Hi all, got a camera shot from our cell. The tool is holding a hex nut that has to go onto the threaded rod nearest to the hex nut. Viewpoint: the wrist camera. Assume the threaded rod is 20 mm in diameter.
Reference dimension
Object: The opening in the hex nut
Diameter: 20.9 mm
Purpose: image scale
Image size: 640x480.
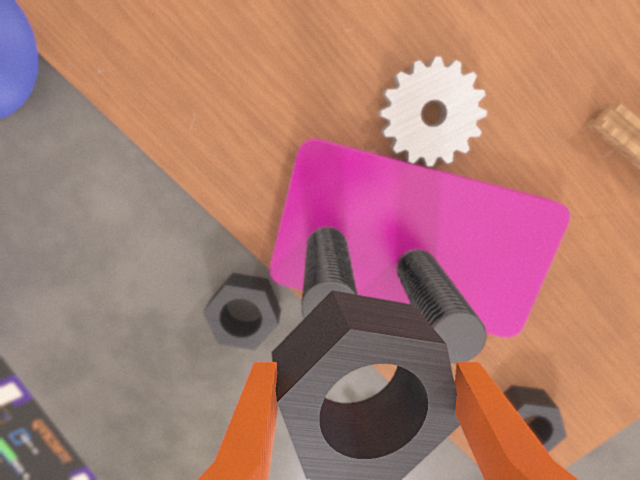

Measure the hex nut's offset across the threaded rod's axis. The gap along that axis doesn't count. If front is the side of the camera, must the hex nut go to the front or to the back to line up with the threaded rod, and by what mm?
To the back, 9.2 mm.
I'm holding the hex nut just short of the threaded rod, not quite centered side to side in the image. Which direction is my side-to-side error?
Rightward.
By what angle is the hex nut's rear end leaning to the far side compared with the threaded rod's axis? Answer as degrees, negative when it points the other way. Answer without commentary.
1
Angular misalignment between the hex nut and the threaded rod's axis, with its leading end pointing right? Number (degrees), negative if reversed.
-9
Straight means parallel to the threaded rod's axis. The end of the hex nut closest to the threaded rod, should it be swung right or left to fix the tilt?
It should be swung right.
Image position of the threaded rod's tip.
[330, 309]
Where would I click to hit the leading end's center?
[353, 362]
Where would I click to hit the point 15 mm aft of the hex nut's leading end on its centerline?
[371, 406]
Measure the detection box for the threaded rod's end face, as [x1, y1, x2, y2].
[303, 283, 357, 333]
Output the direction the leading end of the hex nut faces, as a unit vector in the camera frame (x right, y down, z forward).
[-0.17, -0.29, 0.94]
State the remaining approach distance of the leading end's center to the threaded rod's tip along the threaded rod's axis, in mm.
46.5 mm
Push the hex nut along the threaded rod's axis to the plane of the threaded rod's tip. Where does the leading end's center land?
[342, 282]
